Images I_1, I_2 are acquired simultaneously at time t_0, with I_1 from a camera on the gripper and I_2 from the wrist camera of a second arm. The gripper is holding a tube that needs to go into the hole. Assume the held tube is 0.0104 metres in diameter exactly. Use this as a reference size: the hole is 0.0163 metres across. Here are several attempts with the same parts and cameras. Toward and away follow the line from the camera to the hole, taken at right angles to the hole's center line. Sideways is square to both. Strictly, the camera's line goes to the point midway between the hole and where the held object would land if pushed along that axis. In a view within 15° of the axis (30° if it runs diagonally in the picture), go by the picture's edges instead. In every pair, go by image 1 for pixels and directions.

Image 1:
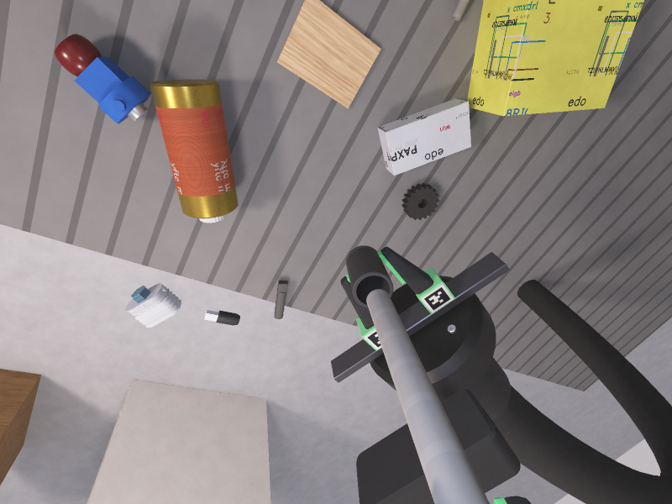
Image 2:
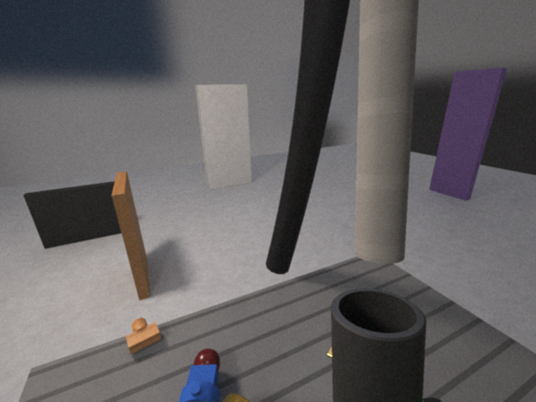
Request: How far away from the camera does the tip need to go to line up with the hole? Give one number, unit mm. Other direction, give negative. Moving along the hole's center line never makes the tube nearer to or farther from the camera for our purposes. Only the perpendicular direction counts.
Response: 2.3
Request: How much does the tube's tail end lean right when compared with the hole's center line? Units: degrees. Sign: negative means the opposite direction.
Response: 1

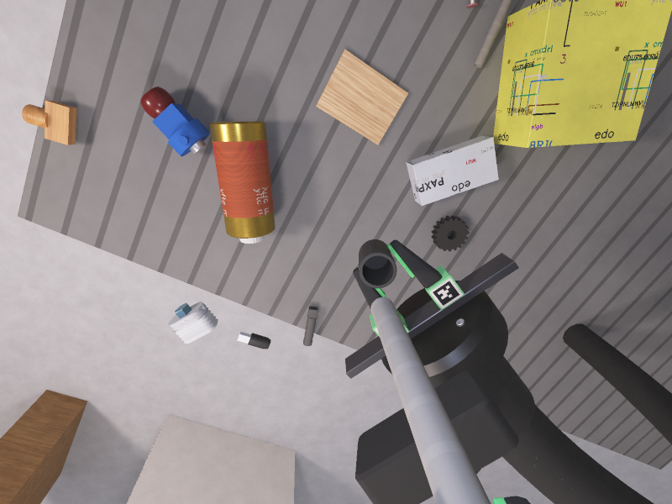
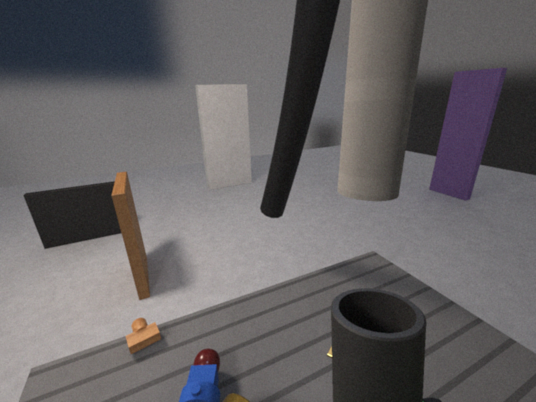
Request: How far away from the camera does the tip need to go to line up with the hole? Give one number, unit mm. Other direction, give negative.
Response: -8.5
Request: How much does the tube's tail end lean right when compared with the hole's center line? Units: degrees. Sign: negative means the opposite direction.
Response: 6

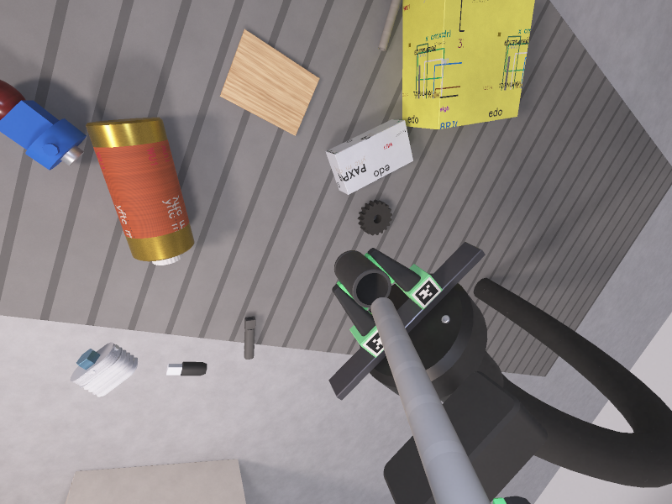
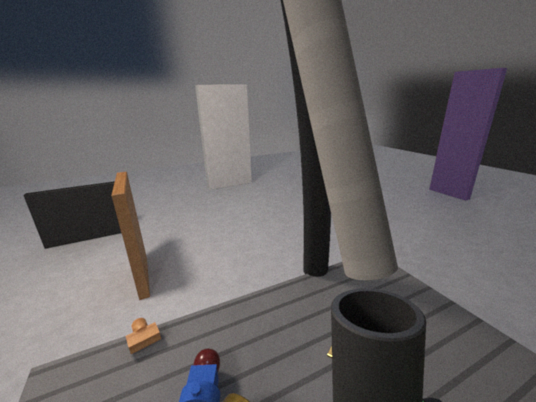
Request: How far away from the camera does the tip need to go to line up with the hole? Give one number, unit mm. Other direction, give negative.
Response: -3.6
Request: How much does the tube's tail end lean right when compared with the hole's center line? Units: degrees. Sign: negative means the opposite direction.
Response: -10
